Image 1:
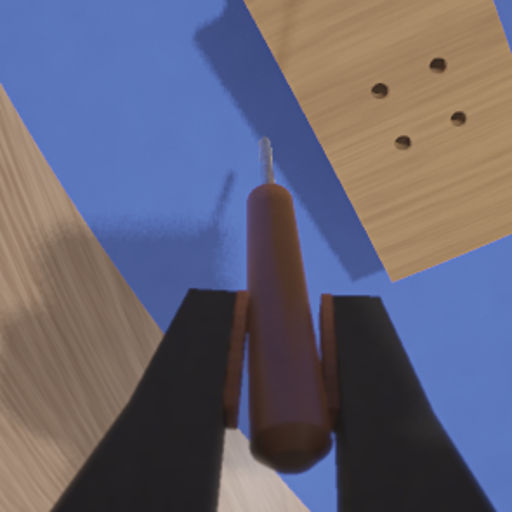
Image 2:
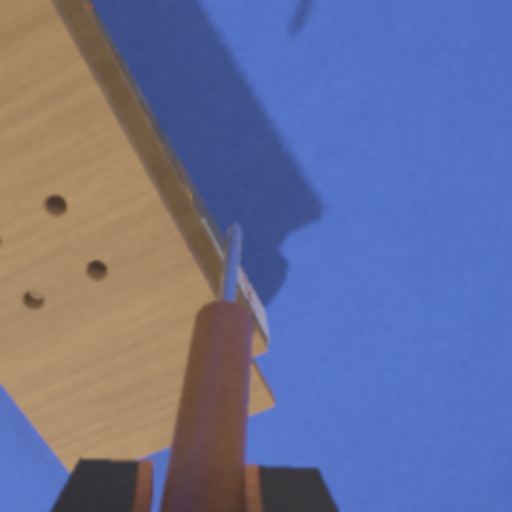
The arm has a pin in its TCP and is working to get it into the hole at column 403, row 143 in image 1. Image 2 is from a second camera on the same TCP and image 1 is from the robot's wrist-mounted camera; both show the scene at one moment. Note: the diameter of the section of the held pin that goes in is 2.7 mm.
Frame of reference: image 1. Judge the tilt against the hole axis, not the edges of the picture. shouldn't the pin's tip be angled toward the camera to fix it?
yes
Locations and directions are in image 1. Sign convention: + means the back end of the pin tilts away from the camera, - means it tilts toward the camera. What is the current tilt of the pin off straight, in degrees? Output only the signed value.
-3
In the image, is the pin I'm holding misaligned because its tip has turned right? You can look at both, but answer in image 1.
No
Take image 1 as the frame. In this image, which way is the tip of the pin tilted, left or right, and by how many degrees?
Left, 5 degrees
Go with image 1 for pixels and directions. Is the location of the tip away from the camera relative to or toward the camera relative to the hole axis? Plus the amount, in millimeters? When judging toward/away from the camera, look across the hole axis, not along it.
8.2 mm toward
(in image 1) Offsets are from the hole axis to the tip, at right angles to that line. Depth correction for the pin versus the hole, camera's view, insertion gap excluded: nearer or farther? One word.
farther
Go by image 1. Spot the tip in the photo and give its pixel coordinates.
(264, 136)
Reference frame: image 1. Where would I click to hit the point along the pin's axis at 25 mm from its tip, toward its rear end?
(267, 181)
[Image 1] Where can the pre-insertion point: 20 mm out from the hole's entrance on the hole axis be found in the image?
(418, 184)
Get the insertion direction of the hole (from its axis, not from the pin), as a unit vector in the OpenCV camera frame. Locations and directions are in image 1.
[0.02, -0.48, 0.88]
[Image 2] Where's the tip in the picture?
(236, 221)
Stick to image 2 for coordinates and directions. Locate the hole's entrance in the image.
(55, 205)
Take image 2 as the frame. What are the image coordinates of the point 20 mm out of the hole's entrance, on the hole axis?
(30, 247)
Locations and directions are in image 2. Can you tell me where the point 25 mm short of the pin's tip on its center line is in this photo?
(227, 291)
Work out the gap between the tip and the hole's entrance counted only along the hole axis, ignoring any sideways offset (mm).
1.7
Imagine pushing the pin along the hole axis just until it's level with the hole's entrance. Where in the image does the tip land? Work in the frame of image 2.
(235, 218)
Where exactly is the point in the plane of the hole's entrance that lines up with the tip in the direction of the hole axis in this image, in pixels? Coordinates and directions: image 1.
(264, 133)
